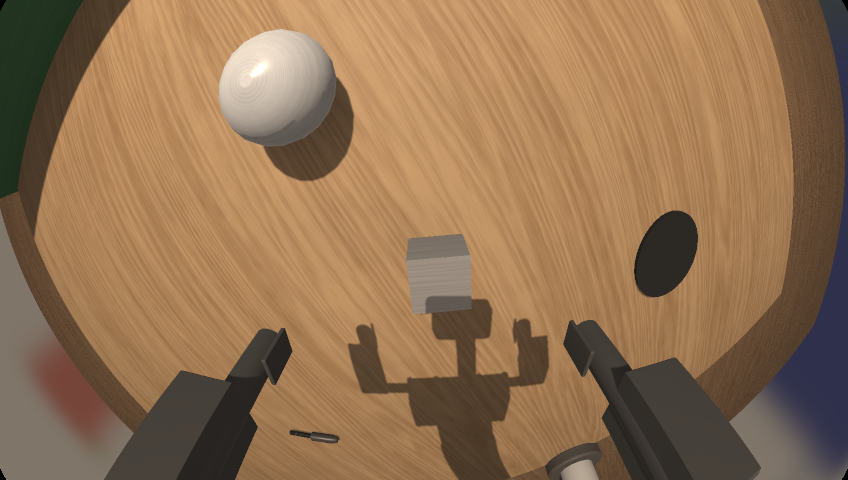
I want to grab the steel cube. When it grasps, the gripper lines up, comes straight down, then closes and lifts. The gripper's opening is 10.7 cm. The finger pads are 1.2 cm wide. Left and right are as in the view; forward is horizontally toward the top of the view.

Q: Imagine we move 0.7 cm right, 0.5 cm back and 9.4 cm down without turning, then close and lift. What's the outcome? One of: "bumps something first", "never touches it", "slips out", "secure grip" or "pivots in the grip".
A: secure grip

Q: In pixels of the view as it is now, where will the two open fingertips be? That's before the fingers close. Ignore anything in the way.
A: (353, 255) and (515, 250)

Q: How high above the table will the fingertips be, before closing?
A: 2.0 cm

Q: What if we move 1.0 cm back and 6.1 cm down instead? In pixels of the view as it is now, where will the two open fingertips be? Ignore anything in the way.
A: (331, 286) and (519, 281)

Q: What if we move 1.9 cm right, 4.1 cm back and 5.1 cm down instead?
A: (367, 341) and (545, 333)

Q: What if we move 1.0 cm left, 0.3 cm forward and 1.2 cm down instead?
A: (275, 314) and (533, 311)

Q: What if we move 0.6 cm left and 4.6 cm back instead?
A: (303, 411) and (529, 408)
